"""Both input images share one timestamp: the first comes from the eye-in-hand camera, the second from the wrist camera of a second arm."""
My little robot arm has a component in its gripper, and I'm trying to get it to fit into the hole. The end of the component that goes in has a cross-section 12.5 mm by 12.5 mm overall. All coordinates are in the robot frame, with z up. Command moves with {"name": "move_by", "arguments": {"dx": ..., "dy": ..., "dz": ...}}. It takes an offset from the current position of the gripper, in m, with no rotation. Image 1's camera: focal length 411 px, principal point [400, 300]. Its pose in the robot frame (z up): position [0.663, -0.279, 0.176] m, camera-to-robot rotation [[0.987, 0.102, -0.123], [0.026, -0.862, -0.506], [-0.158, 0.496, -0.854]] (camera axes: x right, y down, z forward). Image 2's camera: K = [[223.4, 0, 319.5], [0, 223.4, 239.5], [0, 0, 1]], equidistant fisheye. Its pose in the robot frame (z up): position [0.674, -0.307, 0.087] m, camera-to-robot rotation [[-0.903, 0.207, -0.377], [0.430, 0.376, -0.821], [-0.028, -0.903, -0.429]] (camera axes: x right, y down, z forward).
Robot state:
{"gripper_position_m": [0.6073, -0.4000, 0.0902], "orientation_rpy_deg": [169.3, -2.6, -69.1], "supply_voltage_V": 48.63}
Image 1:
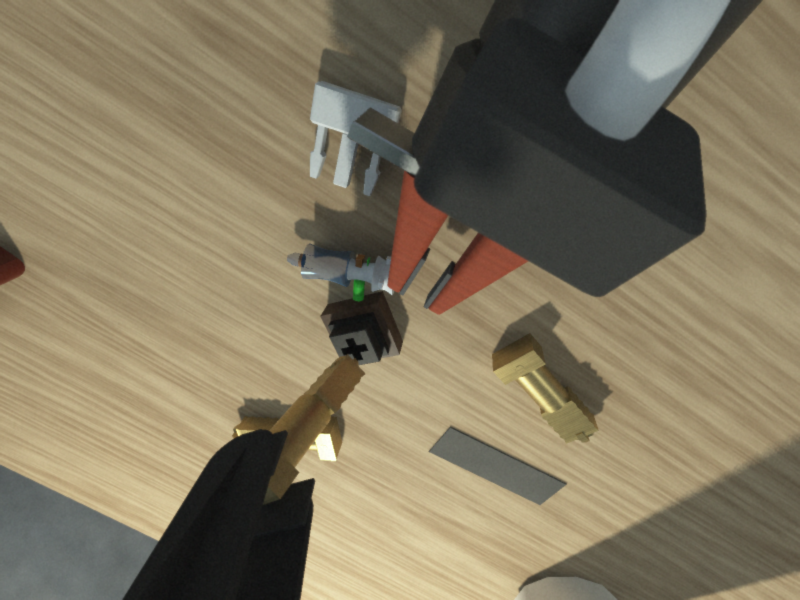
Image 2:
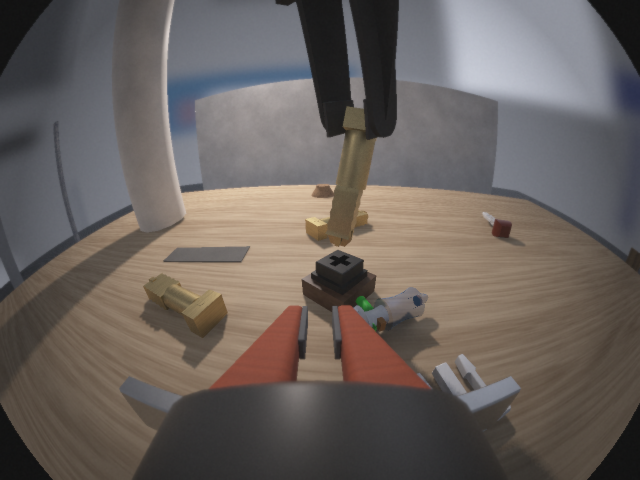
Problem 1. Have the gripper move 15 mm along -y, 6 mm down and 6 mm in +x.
{"name": "move_by", "arguments": {"dx": 0.0060, "dy": -0.0150, "dz": -0.0060}}
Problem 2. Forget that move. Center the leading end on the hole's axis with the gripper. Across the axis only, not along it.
{"name": "move_by", "arguments": {"dx": -0.0015, "dy": -0.0006, "dz": 0.0000}}
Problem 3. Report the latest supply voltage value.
48.63 V
